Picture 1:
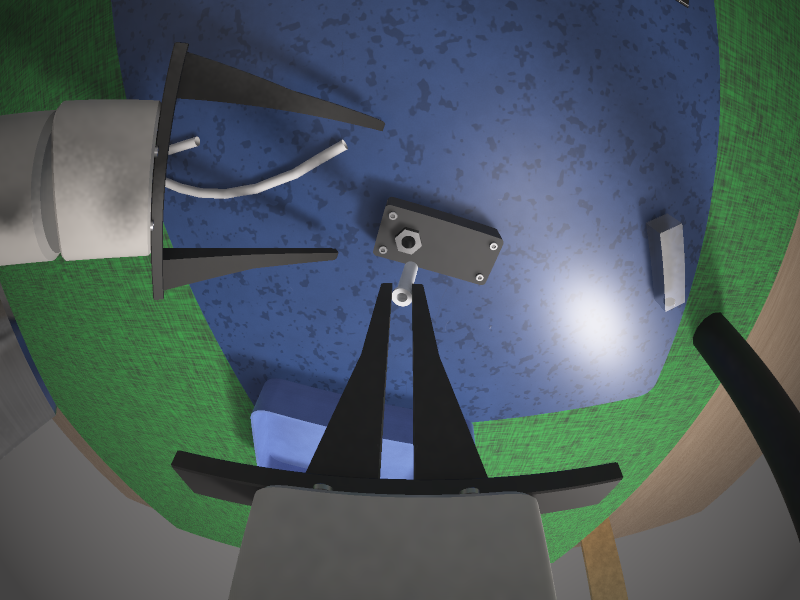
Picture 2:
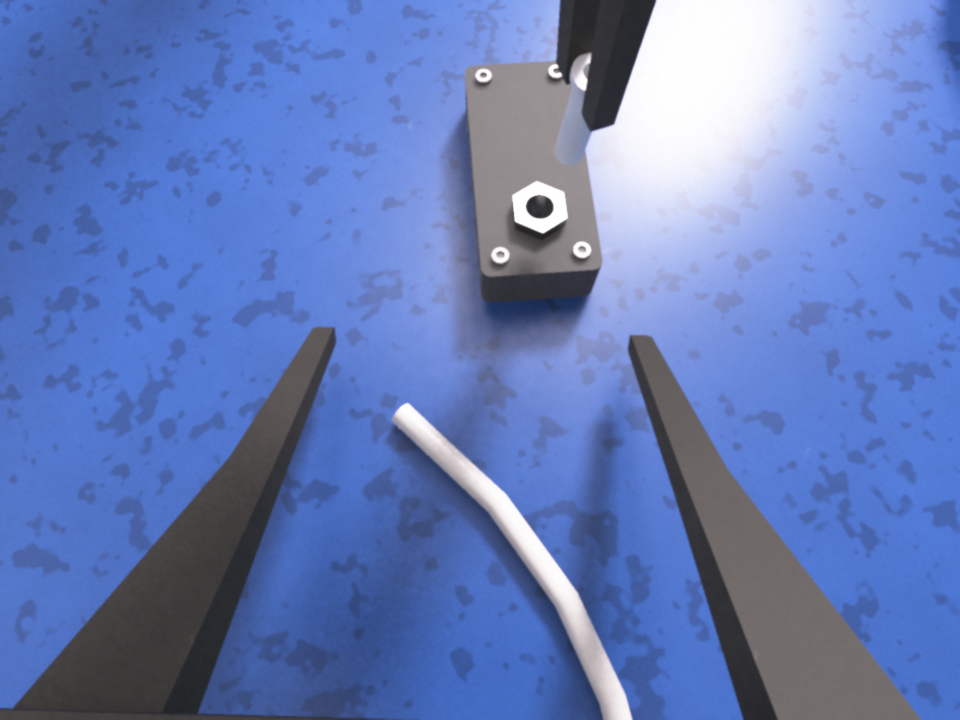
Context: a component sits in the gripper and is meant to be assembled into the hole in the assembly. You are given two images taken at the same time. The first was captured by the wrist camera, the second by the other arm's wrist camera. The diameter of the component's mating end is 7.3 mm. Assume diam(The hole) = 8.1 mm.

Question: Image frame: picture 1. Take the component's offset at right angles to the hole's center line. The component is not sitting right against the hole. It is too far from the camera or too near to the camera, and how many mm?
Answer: Too far from the camera, by 6.9 mm.

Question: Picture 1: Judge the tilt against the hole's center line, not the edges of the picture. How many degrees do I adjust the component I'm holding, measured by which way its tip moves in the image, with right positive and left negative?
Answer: -7°

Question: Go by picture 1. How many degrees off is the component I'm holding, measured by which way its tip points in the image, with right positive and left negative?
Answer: 7°

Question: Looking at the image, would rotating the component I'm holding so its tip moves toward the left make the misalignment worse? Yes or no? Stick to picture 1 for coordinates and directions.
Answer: No

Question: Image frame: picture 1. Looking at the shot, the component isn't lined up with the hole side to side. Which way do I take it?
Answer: Left

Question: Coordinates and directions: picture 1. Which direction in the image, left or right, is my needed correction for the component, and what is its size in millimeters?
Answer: Left, 2.5 mm
